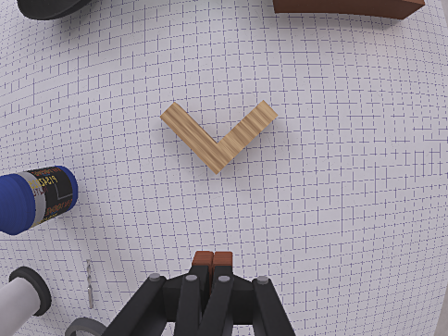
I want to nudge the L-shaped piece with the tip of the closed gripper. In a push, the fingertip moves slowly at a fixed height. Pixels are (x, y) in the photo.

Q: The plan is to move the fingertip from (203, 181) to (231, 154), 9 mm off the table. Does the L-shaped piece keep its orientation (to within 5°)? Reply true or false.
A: false
